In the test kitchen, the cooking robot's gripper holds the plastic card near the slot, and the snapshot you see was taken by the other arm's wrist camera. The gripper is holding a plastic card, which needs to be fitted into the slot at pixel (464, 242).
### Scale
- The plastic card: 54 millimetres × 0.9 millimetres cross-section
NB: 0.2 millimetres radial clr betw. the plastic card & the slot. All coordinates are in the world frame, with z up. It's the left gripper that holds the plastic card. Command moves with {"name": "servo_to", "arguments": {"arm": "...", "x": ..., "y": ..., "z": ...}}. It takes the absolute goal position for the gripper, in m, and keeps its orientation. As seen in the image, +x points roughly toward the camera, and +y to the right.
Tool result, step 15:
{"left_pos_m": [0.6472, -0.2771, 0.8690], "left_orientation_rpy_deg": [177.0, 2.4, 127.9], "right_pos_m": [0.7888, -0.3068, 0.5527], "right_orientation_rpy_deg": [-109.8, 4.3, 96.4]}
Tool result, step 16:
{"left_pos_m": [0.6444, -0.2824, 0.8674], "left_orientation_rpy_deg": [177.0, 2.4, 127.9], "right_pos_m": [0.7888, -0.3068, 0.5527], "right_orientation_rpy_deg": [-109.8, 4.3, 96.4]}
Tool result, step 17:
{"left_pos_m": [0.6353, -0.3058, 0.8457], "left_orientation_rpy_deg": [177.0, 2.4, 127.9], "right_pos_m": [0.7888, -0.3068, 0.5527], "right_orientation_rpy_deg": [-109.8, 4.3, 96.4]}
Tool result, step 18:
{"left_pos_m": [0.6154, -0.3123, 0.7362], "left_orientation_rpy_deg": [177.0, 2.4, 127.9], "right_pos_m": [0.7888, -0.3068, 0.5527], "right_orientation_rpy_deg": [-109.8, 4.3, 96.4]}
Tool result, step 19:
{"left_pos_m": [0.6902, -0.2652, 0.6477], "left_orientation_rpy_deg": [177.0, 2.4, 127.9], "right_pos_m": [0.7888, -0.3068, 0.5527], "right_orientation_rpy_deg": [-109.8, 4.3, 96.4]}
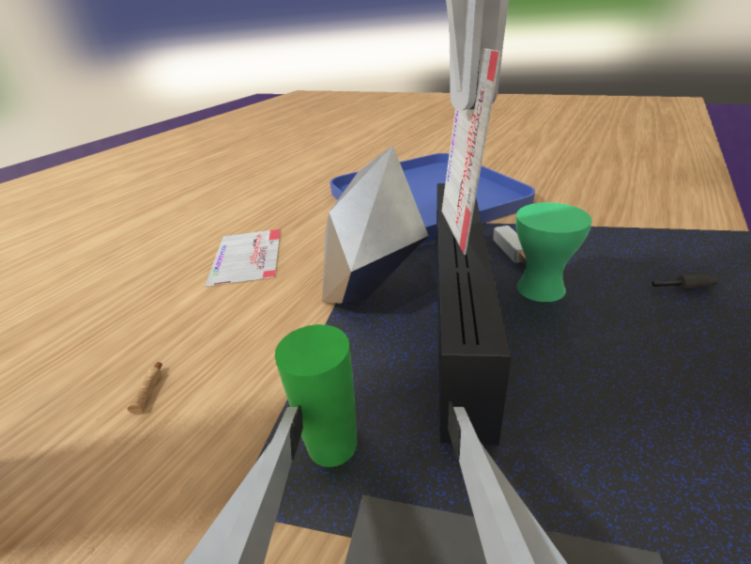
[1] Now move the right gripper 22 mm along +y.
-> {"name": "servo_to", "arguments": {"arm": "right", "x": 0.7888, "y": -0.2848, "z": 0.5527}}
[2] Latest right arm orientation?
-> [-109.8, 4.3, 96.4]
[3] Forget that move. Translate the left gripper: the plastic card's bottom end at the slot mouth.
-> {"name": "servo_to", "arguments": {"arm": "left", "x": 0.6800, "y": -0.2578, "z": 0.6350}}
